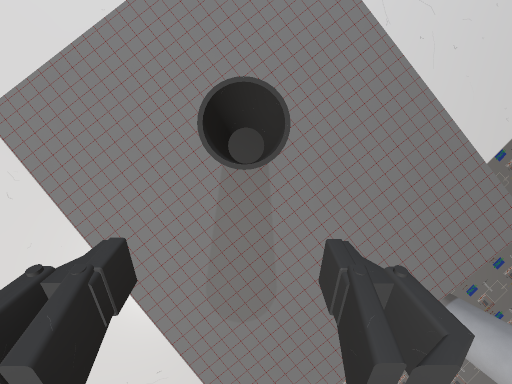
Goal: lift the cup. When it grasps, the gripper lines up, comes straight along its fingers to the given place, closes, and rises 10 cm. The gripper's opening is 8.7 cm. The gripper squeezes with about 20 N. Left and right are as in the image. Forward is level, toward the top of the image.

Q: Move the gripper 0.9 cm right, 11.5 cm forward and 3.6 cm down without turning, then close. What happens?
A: The fingers miss it, and close on air.

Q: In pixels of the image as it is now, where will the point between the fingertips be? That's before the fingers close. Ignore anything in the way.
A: [247, 55]
